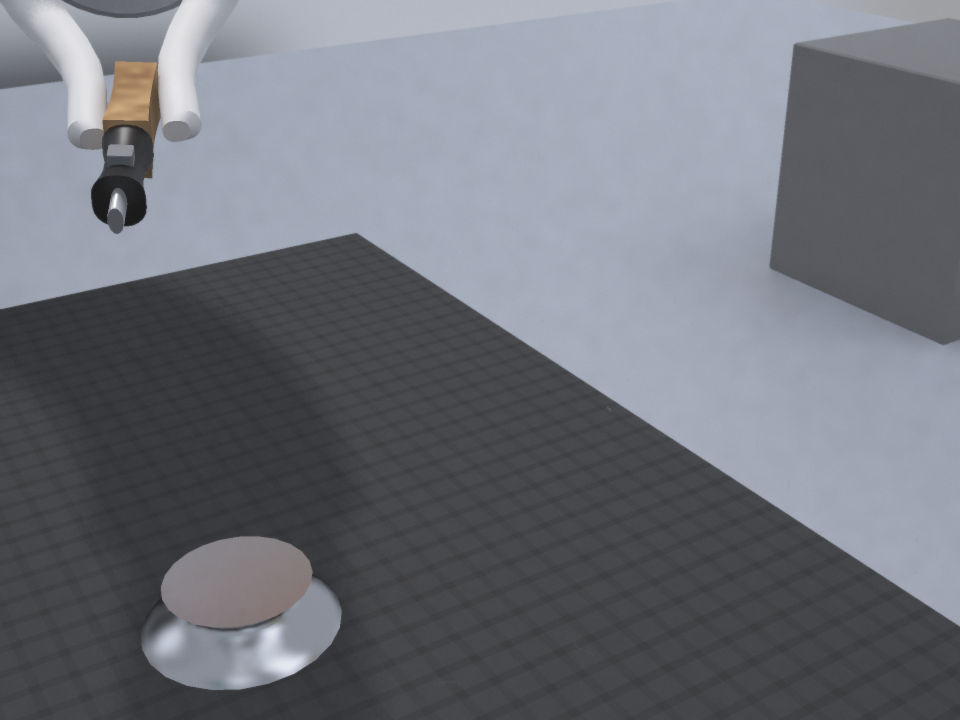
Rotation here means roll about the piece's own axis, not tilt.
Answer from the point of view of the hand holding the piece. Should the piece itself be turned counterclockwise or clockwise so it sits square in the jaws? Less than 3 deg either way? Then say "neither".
Clockwise
